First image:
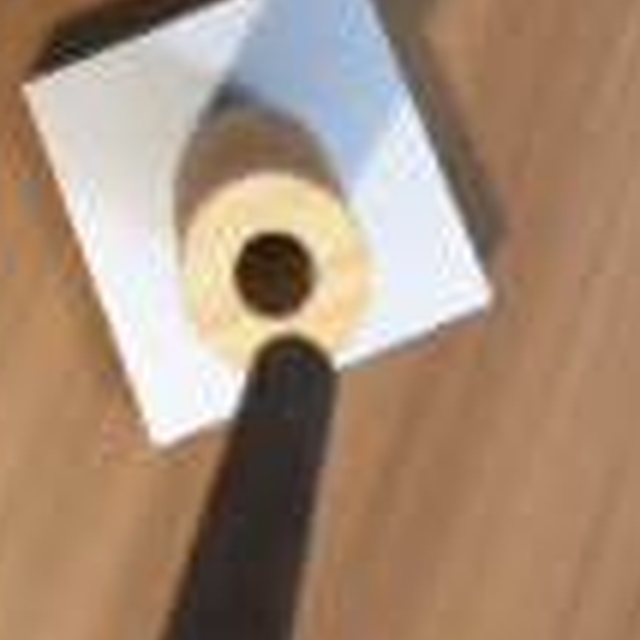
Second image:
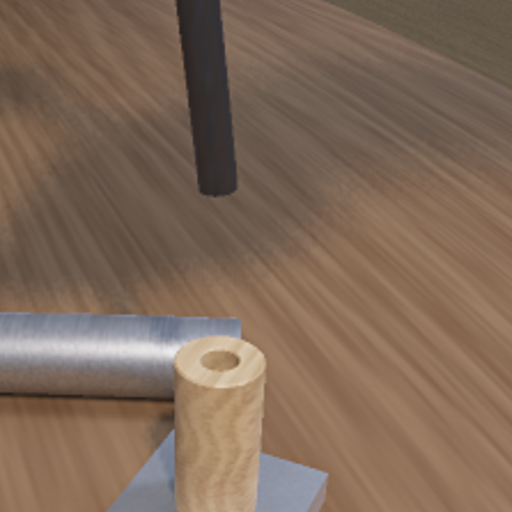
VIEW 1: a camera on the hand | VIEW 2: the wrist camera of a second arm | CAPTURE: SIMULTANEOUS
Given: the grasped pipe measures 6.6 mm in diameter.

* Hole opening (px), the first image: (274, 274)
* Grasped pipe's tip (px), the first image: (292, 381)
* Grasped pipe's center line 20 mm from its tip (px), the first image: (270, 469)
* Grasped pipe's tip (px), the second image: (218, 187)
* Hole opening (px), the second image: (219, 359)
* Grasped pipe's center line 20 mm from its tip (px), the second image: (206, 76)
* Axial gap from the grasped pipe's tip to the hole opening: 34.4 mm
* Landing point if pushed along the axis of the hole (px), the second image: (215, 359)
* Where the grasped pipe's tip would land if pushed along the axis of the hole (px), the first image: (266, 267)

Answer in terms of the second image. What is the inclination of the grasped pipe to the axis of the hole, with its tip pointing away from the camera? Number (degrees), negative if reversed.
5

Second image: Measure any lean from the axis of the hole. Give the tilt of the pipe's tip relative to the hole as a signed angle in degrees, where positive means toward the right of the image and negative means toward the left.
+6°

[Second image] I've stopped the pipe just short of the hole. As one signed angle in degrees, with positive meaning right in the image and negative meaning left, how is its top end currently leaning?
-6°
